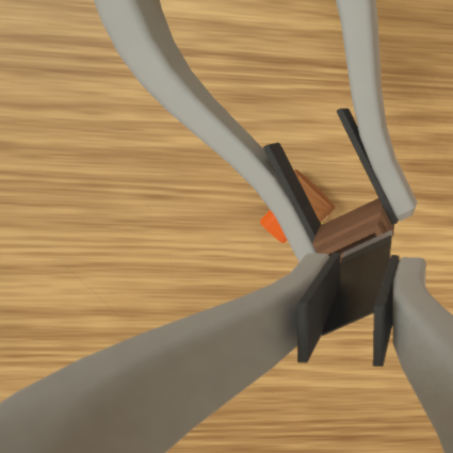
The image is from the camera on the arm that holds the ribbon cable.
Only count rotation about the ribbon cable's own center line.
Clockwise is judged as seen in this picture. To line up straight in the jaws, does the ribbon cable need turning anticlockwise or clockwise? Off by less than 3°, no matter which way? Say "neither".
Clockwise
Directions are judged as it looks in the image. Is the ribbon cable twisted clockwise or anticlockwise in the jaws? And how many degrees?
Anticlockwise, 27°
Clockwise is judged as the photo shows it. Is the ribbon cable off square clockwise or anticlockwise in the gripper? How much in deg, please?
Anticlockwise, 27°
